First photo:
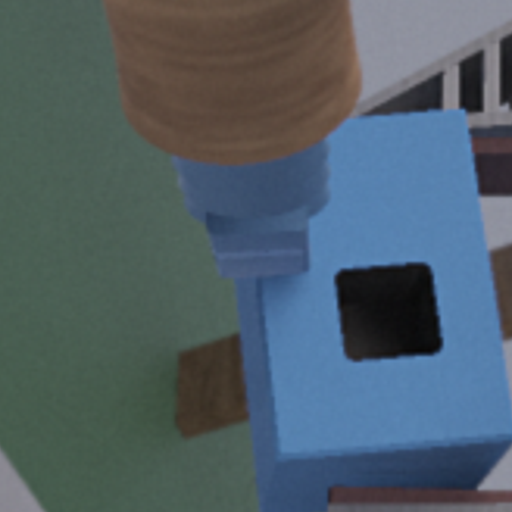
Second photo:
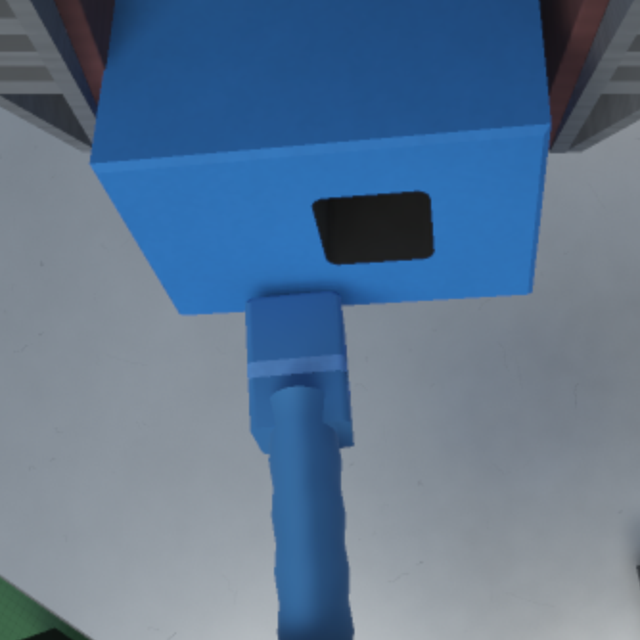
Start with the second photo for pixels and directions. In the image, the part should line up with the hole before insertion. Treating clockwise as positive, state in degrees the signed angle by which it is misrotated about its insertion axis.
+4.3°

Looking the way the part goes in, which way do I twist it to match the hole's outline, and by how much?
Counterclockwise, 4.3°

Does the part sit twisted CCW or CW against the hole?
It sits twisted 4.3° CW.

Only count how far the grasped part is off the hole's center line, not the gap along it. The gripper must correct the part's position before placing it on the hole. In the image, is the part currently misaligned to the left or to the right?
To the left

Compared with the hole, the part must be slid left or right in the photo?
Right

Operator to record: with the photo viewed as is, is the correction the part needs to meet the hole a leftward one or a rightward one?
Rightward

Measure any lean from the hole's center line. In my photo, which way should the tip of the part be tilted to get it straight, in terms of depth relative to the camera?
Away from the camera

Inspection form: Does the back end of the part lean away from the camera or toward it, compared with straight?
The back end leans 6.1° away from the camera.

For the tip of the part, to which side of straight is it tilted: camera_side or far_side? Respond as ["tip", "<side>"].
["tip", "camera_side"]

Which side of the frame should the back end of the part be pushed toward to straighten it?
Left

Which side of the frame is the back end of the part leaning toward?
Right

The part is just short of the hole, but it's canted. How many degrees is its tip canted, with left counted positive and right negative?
+4.9°

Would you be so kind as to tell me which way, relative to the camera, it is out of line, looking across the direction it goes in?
Away from the camera

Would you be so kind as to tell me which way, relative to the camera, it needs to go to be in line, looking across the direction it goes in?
Toward the camera

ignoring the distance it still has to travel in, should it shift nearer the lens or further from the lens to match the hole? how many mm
nearer the lens, 13.4 mm
